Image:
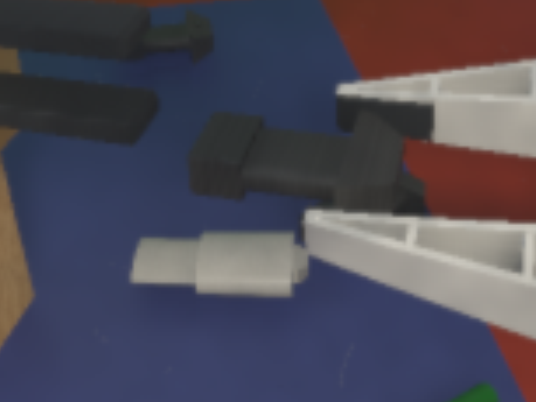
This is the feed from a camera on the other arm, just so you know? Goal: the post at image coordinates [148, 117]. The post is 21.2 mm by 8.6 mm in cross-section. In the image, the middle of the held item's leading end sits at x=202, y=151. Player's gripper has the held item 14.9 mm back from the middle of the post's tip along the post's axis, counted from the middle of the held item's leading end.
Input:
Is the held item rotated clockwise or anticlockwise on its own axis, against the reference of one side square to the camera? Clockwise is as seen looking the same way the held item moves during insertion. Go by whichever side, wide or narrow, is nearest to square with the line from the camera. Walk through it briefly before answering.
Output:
Across its leading end, its midline runs from x=201, y=131 to x=204, y=170
Square to the camera, that would run from x=205, y=128 to x=199, y=174
So it's rolled about 35° anticlockwise
Final answer: anticlockwise
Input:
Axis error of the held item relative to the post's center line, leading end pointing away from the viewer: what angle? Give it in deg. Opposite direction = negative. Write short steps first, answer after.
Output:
If it were straight, the held item would be seen about 73° from end-on
It's seen about 73° from end-on
Its back end leans 73 - 73 = 0°
Final answer: 0
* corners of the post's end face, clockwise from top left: x=158, y=95, x=160, y=110, x=138, y=141, x=137, y=126
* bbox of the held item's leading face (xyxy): [186, 109, 216, 195]
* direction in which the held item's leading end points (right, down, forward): [-0.97, -0.09, 0.21]
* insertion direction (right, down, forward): [-0.97, -0.09, 0.21]
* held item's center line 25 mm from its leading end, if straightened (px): x=283, y=161
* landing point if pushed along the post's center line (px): x=156, y=145
